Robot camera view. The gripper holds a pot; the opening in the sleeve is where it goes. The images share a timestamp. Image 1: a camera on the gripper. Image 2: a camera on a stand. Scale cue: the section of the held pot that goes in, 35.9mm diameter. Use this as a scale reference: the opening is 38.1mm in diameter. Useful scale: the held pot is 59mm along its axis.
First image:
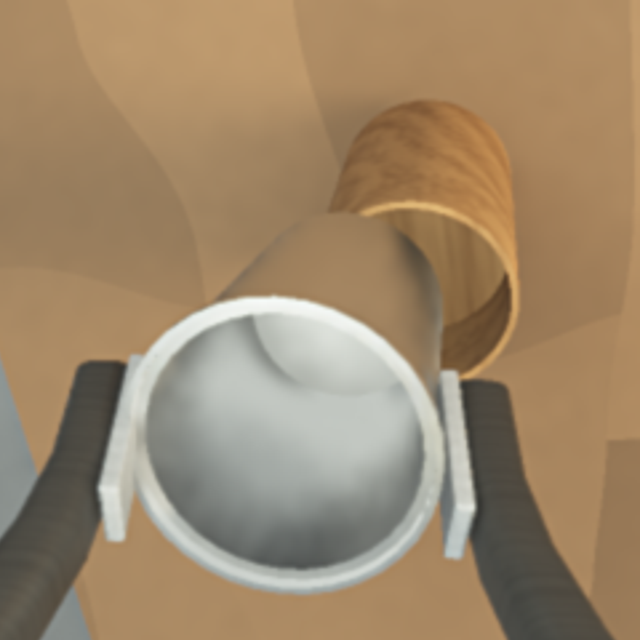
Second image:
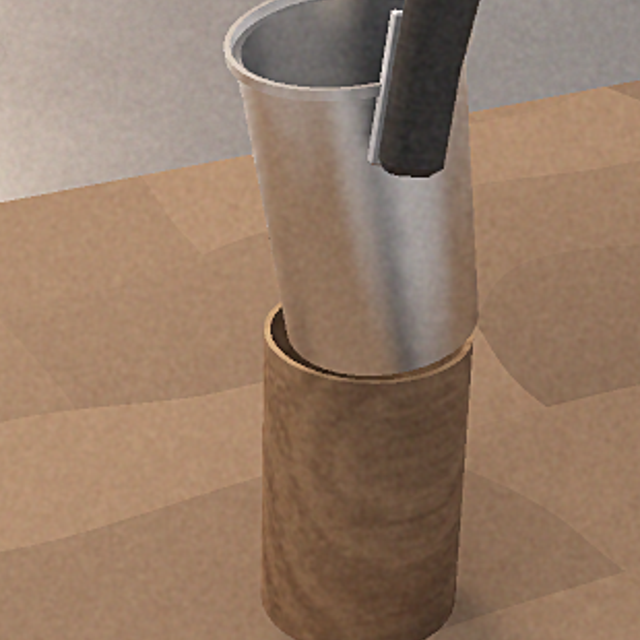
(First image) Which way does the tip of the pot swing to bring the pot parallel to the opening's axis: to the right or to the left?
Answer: left
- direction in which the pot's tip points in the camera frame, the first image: [0.19, -0.35, 0.92]
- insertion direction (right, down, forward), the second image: [-0.06, 0.88, 0.48]
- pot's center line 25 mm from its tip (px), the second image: [368, 203]
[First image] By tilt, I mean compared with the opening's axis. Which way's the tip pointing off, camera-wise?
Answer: Away from the camera.
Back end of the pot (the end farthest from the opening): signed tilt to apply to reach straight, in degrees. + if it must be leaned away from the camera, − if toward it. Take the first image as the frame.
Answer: 9°
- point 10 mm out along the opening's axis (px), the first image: [406, 327]
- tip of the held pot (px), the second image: [382, 318]
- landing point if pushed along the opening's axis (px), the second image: [380, 359]
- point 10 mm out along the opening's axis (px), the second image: [370, 284]
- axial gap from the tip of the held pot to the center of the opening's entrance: 9 mm
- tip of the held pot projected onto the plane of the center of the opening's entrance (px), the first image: [349, 286]
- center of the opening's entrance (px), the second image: [369, 329]
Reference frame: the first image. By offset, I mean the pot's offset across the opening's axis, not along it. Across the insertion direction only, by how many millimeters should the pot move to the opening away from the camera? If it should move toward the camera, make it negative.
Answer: +1 mm
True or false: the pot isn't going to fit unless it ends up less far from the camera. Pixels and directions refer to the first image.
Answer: False
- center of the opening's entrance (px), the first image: [409, 301]
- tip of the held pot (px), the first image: [344, 308]
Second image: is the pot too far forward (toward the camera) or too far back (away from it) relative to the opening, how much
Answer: too far forward, 11 mm
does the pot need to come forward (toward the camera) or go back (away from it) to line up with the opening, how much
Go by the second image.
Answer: back, 11 mm
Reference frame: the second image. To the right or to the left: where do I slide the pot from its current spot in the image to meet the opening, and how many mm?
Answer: To the left, 2 mm
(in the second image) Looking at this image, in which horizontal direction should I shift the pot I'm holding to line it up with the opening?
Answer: To the left.
